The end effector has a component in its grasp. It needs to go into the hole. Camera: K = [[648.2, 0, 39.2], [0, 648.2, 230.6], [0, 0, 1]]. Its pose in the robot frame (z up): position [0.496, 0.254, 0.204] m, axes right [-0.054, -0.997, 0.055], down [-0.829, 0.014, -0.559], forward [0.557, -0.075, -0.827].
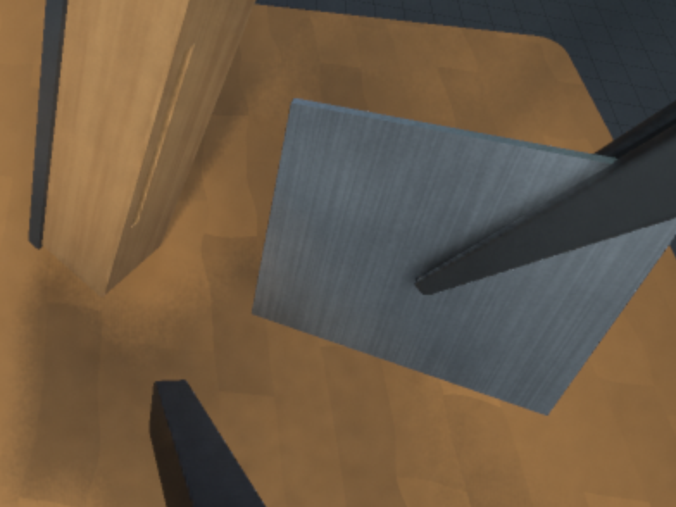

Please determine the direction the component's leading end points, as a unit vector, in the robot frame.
[0.53, 0.81, -0.26]
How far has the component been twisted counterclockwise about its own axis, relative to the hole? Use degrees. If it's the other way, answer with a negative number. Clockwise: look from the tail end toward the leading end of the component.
-8
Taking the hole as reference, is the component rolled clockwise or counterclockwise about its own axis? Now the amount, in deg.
clockwise, 8 degrees
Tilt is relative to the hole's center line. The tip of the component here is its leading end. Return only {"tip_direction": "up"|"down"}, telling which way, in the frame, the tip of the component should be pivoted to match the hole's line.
{"tip_direction": "up"}
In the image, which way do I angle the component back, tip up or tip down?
Tip up
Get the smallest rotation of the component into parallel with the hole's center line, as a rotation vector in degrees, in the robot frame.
[10, -11, -15]
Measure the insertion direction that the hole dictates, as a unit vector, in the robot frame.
[0.75, 0.66, 0.00]
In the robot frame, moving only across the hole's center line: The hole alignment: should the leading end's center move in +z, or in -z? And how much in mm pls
+z, 3.7 mm
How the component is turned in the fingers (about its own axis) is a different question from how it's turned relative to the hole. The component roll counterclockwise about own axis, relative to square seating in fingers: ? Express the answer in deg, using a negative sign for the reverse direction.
11
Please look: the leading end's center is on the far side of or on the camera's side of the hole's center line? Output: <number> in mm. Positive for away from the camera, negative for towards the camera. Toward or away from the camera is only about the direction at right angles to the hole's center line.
7.5
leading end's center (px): (269, 219)
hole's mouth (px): (157, 151)
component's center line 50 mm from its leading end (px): (497, 281)
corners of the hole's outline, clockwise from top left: (184, 52), (192, 47), (137, 221), (131, 226)
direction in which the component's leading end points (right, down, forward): [-0.85, -0.28, 0.45]
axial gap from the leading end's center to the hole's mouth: 32.5 mm
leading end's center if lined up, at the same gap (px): (258, 226)
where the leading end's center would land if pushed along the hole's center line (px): (171, 147)
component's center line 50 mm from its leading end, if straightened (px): (451, 353)
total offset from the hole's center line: 8.1 mm
